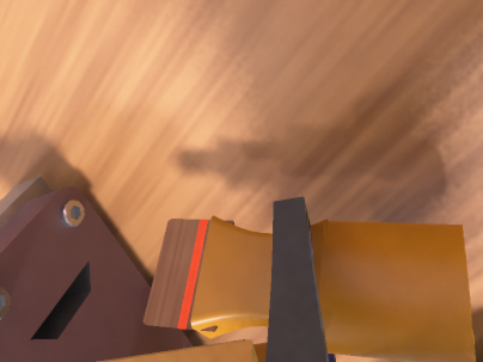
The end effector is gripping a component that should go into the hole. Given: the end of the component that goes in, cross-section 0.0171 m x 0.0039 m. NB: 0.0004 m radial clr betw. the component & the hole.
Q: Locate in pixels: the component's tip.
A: (160, 271)
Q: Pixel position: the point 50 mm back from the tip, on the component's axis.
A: (460, 291)
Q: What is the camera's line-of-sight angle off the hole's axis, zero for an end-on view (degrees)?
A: 38°
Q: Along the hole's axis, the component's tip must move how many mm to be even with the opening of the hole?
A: 27.8 mm
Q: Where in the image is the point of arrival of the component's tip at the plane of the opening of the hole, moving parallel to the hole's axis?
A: (58, 297)
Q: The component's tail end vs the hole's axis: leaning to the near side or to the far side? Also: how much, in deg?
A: Far side, 14°
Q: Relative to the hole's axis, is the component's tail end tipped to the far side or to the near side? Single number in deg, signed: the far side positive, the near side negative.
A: 14
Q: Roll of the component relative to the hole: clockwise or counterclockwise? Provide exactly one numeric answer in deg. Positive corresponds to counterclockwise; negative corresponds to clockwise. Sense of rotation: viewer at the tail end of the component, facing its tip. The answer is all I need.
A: 29
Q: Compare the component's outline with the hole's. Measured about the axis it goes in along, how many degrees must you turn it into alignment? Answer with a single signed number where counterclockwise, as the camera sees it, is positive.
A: -29 degrees
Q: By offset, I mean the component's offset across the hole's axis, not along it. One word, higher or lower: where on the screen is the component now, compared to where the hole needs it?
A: higher
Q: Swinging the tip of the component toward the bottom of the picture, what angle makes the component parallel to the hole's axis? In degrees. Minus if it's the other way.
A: 14
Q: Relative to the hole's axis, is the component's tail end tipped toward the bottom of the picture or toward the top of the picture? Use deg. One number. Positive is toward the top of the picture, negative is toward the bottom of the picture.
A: -14
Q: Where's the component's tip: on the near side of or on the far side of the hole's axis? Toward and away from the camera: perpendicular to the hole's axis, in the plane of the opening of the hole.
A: Near side
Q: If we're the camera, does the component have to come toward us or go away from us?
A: away from us
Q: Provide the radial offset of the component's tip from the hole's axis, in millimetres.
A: 3.0 mm
